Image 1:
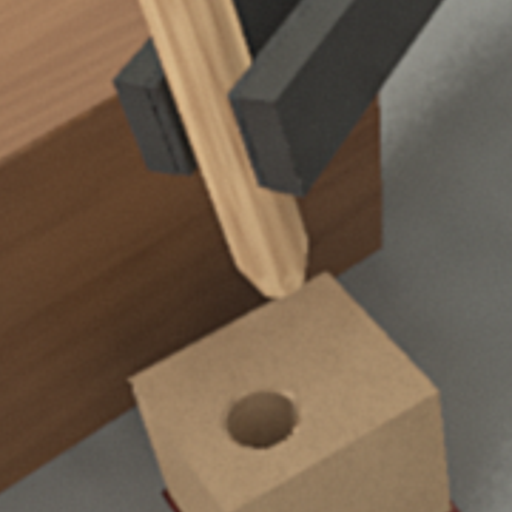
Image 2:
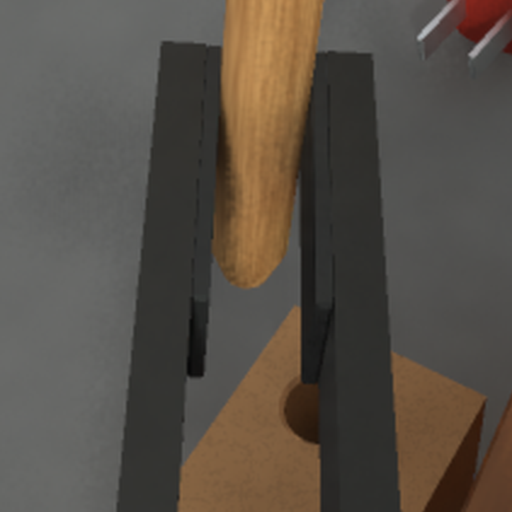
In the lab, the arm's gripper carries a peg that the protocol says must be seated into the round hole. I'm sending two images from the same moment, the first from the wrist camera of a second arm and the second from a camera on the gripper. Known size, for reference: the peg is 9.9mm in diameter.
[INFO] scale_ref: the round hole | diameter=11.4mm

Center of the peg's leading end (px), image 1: [281, 281]
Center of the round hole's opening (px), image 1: [261, 416]
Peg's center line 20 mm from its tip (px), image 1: [243, 169]
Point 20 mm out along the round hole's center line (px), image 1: [240, 332]
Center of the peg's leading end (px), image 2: [245, 268]
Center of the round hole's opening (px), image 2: [322, 407]
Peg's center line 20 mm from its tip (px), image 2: [256, 169]
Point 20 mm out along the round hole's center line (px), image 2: [320, 332]
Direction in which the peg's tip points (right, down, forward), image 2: [-0.05, 0.68, 0.73]
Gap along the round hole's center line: 35 mm
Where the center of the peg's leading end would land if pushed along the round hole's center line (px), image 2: [258, 406]
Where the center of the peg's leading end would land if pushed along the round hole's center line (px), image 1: [314, 435]
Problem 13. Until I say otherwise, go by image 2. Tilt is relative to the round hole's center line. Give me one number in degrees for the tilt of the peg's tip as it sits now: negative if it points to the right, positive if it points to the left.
+7°
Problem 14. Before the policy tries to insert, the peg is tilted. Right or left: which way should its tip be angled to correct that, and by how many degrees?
Right, 7 degrees
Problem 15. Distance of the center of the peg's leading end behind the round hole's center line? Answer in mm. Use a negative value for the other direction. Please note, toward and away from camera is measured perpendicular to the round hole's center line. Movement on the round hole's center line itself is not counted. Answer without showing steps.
+1
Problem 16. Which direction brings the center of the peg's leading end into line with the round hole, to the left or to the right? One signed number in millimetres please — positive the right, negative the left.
+9
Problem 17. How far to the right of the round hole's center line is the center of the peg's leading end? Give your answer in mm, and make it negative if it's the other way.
-9
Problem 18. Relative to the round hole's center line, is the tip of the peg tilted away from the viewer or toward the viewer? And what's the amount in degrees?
0°
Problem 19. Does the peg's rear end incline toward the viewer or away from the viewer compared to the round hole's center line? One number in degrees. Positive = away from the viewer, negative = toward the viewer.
0
